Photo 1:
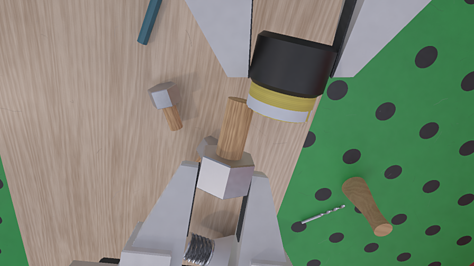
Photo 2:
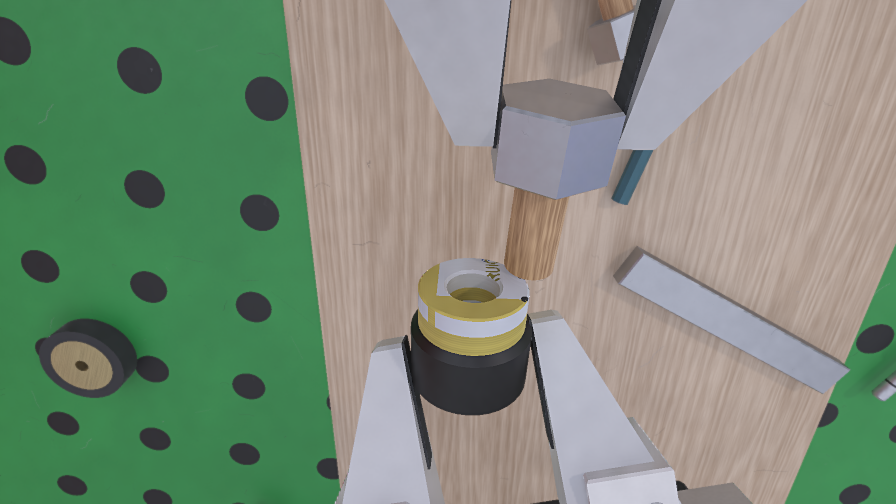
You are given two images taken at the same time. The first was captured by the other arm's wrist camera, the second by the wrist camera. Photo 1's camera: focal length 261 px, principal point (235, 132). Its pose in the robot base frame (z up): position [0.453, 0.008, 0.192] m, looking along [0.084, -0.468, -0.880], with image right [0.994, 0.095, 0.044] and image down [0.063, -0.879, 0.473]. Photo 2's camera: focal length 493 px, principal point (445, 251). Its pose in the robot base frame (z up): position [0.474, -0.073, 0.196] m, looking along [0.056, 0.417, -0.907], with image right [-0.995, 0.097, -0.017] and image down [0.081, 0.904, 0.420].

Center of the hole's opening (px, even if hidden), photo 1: (277, 110)
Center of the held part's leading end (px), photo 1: (241, 100)
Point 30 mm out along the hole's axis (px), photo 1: (256, 183)
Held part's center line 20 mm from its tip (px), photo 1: (229, 150)
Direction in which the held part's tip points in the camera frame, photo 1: [0.23, -0.93, -0.28]
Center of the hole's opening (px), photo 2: (473, 285)
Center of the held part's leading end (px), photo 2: (528, 264)
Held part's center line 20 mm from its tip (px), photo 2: (544, 178)
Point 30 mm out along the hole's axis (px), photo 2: (482, 134)
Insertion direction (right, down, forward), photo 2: [-0.02, 0.87, 0.50]
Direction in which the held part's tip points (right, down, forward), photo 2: [-0.05, 0.81, 0.58]
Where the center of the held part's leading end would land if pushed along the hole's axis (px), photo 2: (528, 267)
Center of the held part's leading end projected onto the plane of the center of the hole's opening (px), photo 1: (242, 98)

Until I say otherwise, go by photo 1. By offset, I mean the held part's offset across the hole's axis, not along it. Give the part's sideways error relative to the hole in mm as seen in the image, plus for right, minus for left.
-13.0 mm

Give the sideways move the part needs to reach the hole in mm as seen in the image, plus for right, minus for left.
+13.0 mm

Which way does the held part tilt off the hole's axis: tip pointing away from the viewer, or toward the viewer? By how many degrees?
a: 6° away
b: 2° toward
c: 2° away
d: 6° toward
a

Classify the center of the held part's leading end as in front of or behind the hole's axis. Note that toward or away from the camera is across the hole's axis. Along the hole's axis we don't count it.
Behind

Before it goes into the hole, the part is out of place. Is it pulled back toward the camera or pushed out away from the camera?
Pushed out

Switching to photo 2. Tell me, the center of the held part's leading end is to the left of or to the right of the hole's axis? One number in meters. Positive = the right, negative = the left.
0.0106

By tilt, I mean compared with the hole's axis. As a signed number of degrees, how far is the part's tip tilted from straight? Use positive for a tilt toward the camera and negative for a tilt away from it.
-6°

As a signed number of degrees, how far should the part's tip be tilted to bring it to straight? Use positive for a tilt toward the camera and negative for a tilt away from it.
+6°
